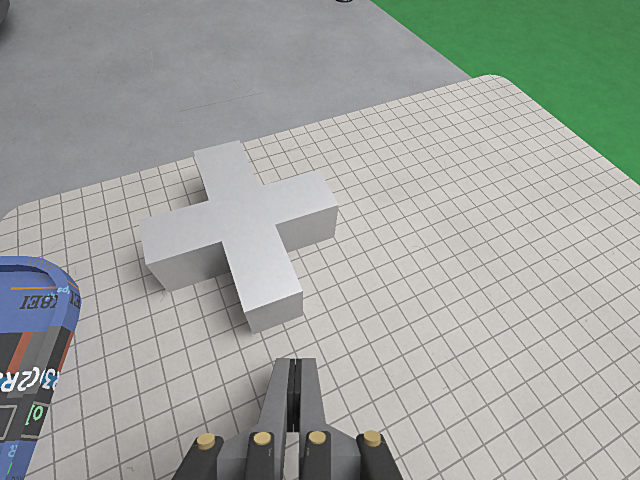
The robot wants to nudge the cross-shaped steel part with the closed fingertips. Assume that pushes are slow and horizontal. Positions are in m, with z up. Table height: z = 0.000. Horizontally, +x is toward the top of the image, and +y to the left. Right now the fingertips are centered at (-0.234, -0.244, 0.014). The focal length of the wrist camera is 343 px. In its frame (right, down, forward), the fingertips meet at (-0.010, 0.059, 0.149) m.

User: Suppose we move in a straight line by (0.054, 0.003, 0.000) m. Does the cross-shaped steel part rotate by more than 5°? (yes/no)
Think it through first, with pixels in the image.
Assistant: The push goes from (295, 375) to (293, 265).
In the image, it goes mostly up.
The center of mass is at (245, 229).
The push's line passes right of the center of mass.
Pushing up, right of the center of mass, turns it counterclockwise.
Answer: yes
